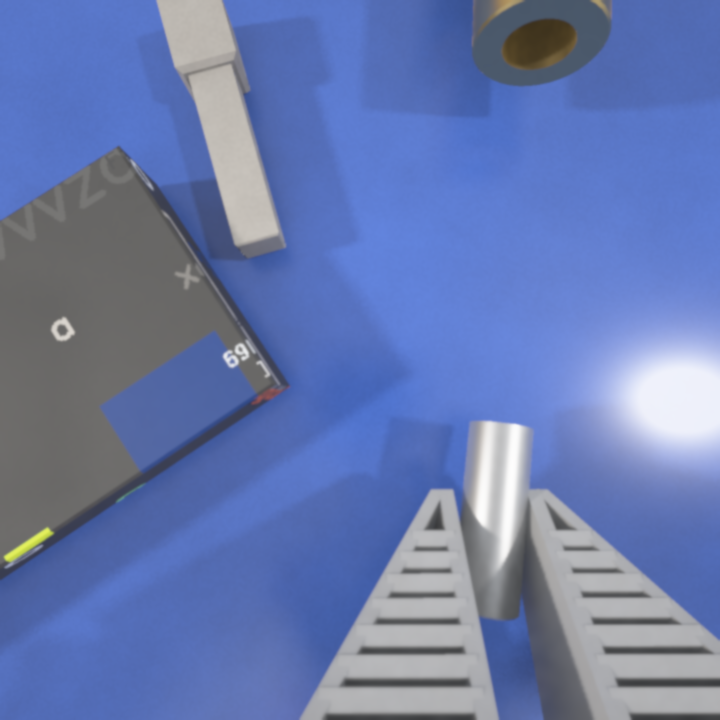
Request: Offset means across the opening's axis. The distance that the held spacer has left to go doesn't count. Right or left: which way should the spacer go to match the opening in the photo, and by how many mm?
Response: Right, 4.7 mm
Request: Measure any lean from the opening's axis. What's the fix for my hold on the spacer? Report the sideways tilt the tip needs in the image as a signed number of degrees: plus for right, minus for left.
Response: -3°
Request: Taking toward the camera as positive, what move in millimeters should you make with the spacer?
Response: 5.4 mm
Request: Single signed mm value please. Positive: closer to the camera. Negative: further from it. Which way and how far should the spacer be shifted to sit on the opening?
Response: 5.4
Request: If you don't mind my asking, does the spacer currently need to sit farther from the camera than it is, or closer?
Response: closer
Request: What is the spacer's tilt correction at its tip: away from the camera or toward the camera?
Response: The tip needs 8° toward the camera.
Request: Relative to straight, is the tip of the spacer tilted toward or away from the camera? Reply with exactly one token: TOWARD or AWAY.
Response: AWAY
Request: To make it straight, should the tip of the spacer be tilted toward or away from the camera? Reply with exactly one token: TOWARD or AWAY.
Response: TOWARD
